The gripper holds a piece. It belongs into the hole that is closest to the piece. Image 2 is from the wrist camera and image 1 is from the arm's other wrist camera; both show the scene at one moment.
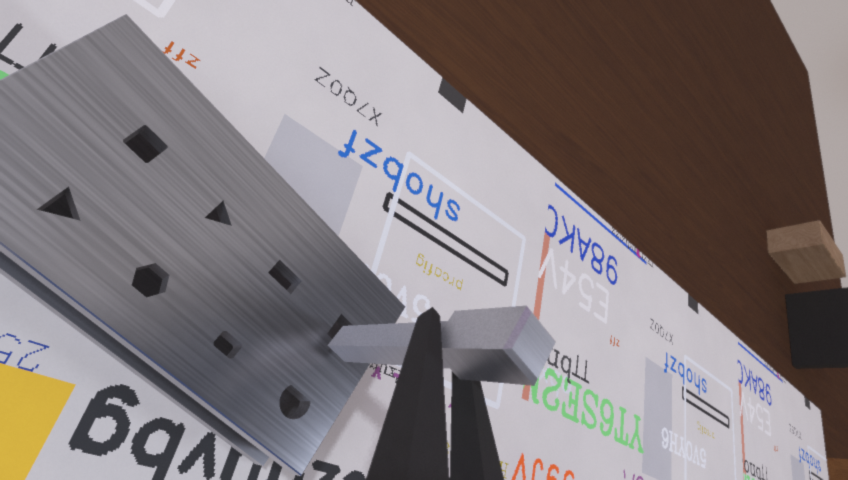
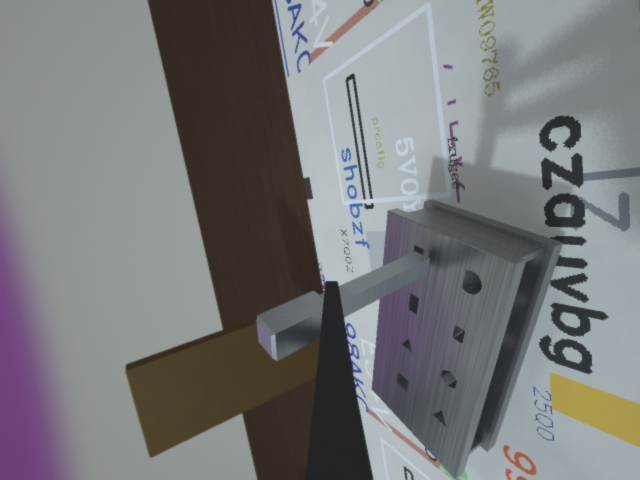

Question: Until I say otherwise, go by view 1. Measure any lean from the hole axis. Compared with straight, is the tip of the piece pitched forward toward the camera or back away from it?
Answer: The tip is pitched back away from the camera.

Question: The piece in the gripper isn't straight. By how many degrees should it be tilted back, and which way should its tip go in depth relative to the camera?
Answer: 5°, tip toward the camera

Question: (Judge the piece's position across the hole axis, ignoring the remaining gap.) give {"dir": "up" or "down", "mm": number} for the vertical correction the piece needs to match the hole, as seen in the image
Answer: {"dir": "up", "mm": 4}

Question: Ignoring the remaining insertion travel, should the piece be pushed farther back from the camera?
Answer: Yes.

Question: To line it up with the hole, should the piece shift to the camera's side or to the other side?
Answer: the other side

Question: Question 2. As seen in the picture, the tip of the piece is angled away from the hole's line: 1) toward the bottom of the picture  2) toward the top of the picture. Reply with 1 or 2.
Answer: 2

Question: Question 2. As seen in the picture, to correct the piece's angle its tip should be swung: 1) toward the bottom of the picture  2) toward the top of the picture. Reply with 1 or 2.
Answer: 1
